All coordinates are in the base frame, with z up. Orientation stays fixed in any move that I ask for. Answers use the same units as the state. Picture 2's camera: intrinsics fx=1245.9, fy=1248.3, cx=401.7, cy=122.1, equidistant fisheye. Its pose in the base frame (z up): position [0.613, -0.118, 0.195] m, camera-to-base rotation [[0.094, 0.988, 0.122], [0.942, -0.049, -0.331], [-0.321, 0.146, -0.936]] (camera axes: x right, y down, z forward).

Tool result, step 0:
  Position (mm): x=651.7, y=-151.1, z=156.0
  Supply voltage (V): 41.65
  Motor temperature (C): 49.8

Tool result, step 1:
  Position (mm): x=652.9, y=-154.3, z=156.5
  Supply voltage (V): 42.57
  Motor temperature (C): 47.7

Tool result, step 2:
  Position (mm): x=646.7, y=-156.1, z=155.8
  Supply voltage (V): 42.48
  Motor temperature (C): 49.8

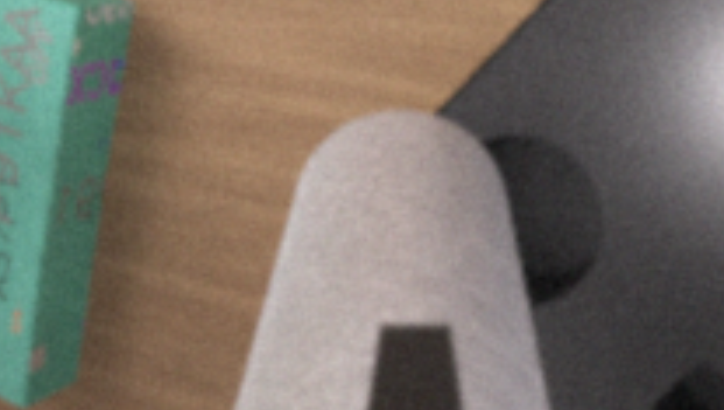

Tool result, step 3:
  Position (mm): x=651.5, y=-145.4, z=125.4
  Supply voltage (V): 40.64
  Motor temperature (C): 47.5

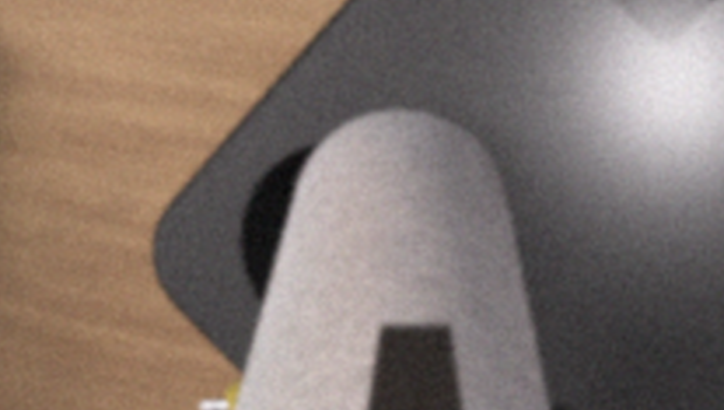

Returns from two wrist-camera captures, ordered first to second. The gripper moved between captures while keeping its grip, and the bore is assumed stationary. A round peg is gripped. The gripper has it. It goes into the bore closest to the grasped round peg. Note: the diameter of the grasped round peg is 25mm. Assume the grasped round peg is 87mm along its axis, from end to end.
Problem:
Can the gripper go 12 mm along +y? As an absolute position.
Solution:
x=651.5, y=-133.4, z=125.4

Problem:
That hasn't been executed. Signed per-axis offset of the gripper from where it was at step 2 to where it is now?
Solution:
x=4.8, y=10.7, z=-30.4

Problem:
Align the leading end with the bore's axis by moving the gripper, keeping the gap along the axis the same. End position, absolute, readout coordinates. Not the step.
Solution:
x=655.4, y=-155.0, z=126.9
